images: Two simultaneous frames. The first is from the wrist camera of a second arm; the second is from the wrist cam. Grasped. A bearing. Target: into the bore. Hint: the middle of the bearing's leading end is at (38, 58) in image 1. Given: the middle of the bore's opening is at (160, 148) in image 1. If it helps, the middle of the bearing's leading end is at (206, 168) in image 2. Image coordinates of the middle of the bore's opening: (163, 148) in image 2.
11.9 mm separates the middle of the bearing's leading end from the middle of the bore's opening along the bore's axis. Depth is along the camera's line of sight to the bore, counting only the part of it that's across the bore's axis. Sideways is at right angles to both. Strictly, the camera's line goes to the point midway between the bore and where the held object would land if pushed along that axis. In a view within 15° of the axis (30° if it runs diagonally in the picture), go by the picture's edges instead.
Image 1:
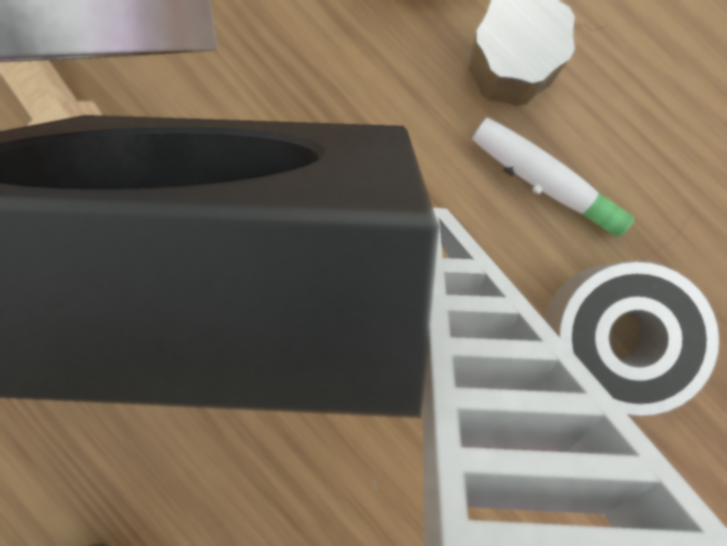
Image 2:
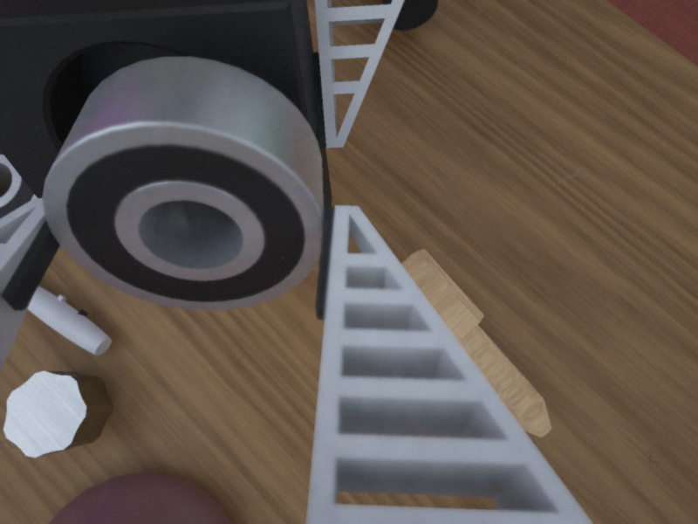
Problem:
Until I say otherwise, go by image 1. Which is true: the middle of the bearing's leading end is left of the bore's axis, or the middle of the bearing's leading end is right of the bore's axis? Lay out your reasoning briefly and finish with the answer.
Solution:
Leading end at (38, 58), bore at (160, 148)
Gap along the axis ≈ 11.9 mm
Pushed straight in, it lands at (57, 149)
Its miss has a component of 102.5 px left
Scale that way ≈ 7.68 px/mm
Offset = 102.5 / 7.68 = 13.3 mm
So: left

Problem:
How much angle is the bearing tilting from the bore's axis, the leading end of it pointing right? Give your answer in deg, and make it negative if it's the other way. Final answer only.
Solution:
+4
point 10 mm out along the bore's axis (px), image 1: (150, 76)
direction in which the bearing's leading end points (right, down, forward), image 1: [0.05, 0.91, 0.40]
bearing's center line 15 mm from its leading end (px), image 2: (195, 222)
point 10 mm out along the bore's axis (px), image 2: (151, 178)
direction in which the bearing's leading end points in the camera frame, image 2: [-0.06, -0.77, 0.64]
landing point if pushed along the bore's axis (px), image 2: (217, 132)
